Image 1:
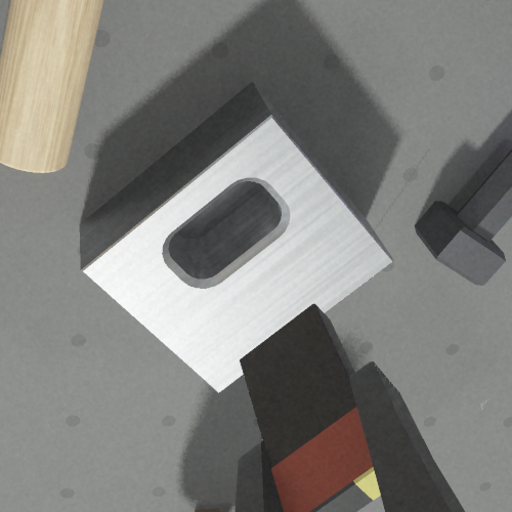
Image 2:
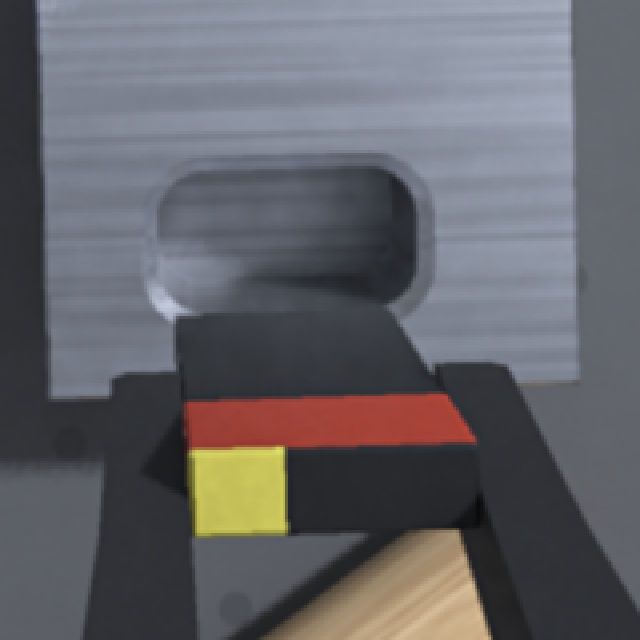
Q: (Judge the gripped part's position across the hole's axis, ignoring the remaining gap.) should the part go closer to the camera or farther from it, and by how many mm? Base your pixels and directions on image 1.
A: farther from the camera, 1.4 mm
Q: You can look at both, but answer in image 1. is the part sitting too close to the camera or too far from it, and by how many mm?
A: too close to the camera, 1.4 mm
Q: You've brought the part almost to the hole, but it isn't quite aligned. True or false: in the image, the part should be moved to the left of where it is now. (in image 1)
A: True
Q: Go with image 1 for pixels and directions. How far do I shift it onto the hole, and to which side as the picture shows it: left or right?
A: 3.1 mm to the left
